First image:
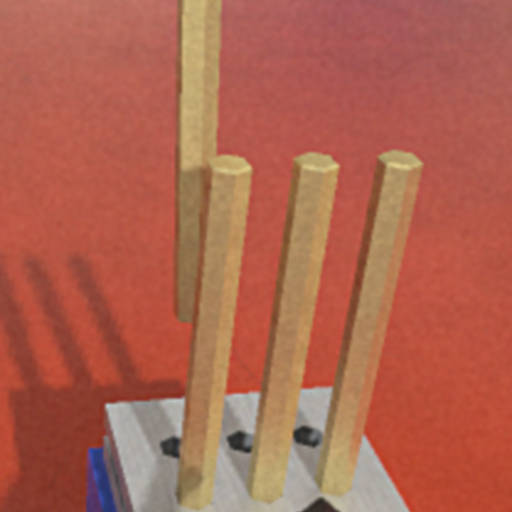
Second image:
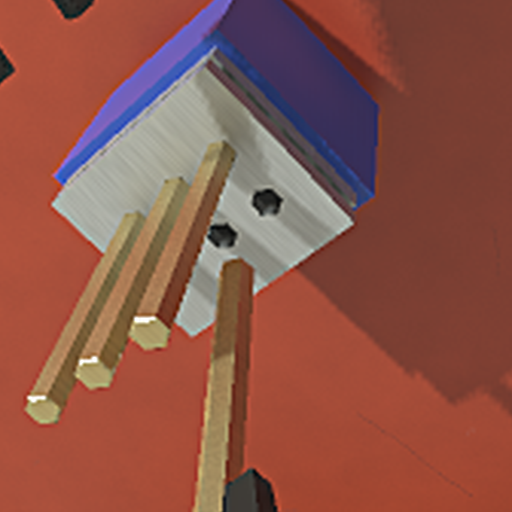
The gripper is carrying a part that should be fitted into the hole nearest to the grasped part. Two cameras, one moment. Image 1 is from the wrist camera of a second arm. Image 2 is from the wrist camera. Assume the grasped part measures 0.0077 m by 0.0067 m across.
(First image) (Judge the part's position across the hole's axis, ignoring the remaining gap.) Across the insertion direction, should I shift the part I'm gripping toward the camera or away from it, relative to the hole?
I should shift it away from the camera.
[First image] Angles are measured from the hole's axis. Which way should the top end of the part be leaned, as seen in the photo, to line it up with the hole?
Right
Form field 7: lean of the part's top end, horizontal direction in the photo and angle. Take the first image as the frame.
Left, 4°
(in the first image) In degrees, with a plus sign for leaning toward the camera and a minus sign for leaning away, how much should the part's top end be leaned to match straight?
+7°
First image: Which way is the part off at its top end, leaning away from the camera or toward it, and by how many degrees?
Away from the camera, 7°
